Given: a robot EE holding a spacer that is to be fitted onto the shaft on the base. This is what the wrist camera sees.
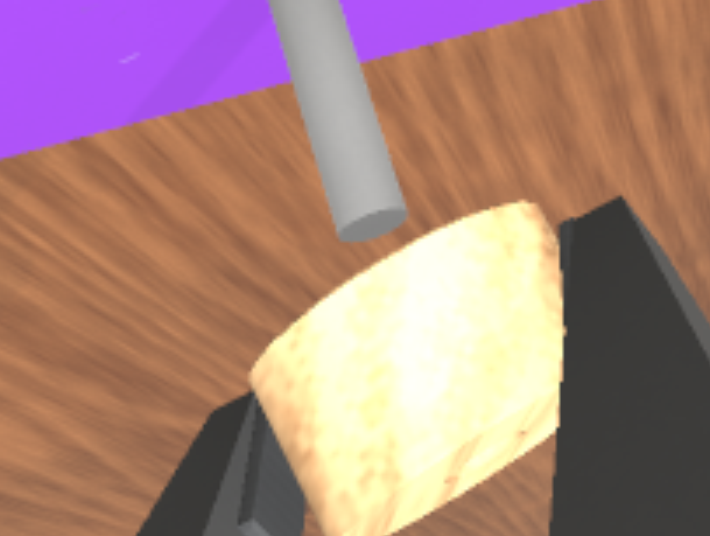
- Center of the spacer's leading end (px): [397, 292]
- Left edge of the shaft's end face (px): [338, 238]
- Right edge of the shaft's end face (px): [407, 213]
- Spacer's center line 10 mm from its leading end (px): [457, 404]
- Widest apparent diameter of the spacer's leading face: 337 px
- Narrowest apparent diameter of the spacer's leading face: 71 px
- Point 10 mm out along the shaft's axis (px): [409, 340]
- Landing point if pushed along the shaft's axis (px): [374, 221]
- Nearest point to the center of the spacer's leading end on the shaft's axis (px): [395, 296]

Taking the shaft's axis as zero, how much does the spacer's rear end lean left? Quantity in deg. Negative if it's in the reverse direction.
-11

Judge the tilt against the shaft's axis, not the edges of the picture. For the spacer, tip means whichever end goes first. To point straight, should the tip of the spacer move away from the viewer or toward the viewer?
away

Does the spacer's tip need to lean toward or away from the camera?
It needs to lean away from the camera.

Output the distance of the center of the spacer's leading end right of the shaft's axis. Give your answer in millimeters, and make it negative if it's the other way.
0
